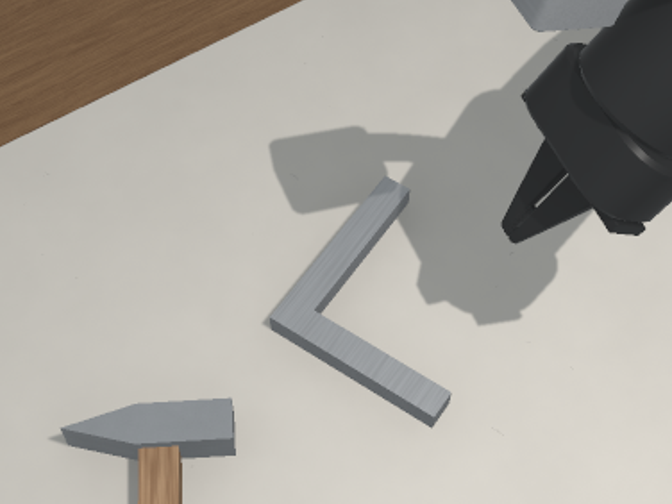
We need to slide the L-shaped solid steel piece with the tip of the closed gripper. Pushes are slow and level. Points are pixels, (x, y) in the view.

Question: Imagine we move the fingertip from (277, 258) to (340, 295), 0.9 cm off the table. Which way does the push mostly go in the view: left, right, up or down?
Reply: right

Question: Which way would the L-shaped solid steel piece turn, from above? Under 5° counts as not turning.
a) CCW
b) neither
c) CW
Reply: b
